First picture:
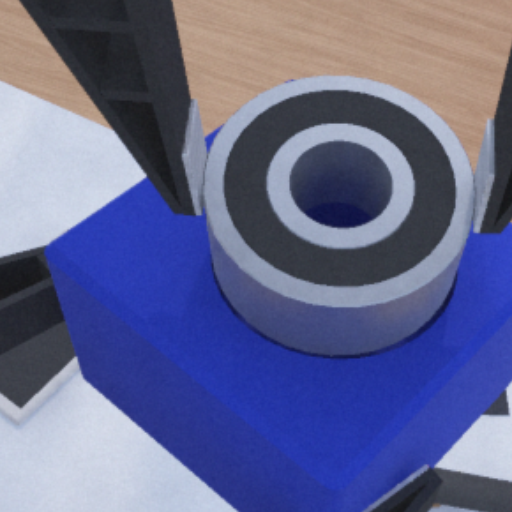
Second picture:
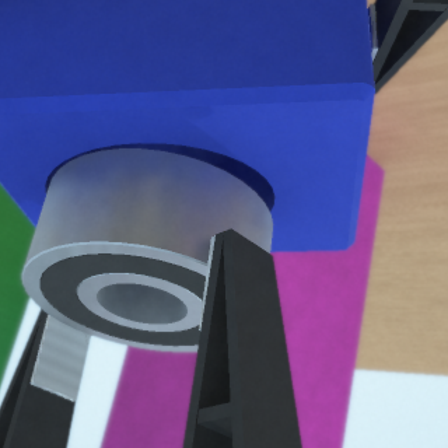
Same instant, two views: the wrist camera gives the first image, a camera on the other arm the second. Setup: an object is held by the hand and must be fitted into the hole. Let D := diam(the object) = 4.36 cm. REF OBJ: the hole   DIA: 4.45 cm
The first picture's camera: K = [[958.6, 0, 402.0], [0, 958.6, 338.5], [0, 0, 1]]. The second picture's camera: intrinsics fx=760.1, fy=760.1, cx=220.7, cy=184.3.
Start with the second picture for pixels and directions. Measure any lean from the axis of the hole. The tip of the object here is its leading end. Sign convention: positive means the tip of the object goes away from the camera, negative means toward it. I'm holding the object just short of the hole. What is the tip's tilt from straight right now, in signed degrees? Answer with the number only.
6

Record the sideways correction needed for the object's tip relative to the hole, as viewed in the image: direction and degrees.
Left, 7°

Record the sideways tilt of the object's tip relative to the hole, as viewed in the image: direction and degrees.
Right, 7°

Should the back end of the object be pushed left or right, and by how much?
Right, 7°
